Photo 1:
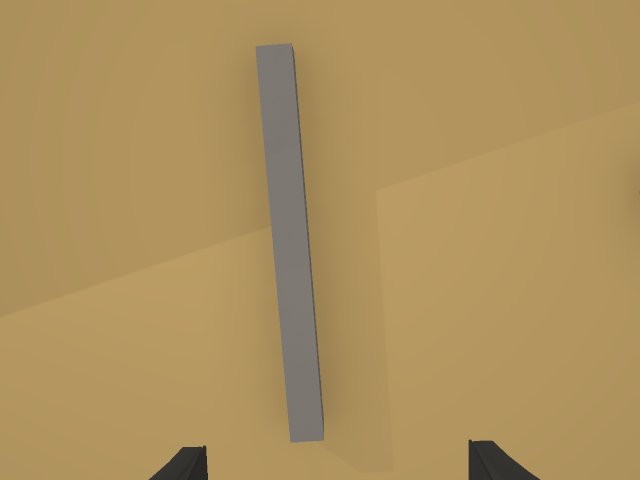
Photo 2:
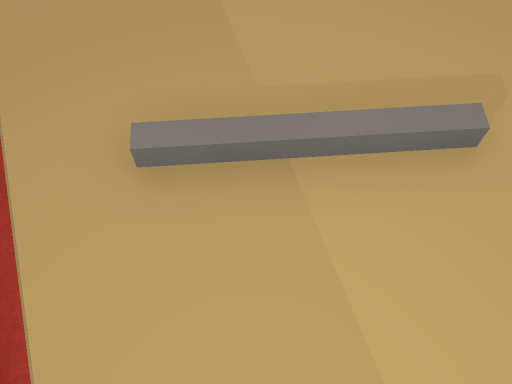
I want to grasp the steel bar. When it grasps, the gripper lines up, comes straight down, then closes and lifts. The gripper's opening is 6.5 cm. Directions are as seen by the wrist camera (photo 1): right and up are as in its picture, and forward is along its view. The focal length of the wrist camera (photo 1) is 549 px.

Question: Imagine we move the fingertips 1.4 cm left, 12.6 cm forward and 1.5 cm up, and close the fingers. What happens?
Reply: It's held firmly, and lifts cleanly.

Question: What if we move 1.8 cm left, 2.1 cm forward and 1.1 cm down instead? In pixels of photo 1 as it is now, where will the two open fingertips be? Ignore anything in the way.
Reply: (160, 474) and (386, 469)

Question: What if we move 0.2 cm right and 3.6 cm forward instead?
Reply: (236, 419) and (443, 414)

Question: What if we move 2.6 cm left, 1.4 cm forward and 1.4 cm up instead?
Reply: (124, 394) and (359, 389)

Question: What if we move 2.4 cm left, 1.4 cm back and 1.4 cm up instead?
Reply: (87, 430) and (376, 424)

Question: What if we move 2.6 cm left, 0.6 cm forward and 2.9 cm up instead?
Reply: (112, 343) and (360, 337)
